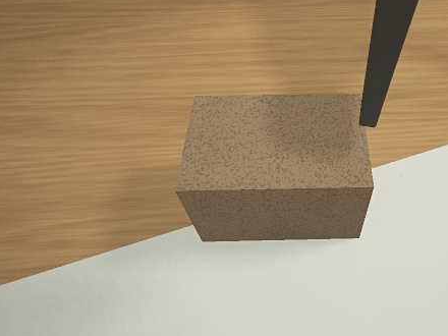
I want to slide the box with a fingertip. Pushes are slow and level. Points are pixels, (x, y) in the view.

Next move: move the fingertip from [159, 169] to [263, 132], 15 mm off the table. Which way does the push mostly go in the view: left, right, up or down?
right

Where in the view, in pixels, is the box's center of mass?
[279, 169]

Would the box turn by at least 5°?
Yes.
